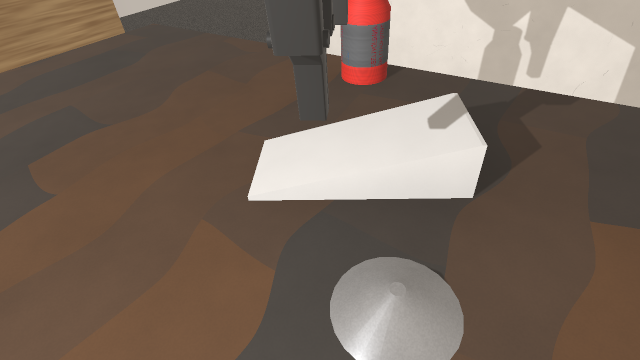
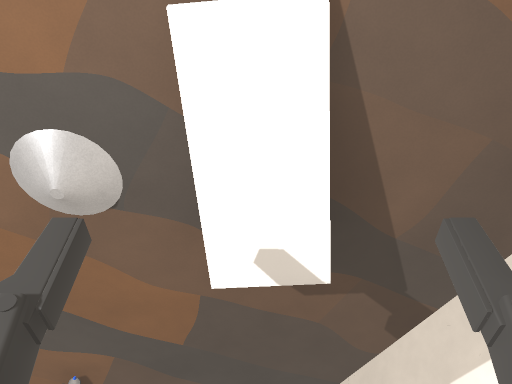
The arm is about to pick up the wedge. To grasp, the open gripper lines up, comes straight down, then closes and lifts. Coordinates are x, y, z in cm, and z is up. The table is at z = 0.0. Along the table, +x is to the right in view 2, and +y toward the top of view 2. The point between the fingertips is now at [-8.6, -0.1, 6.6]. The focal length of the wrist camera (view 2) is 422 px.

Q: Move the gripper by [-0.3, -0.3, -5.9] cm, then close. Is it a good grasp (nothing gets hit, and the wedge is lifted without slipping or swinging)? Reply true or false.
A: true

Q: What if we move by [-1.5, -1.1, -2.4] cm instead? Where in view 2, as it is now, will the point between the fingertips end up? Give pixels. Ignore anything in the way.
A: [220, 202]
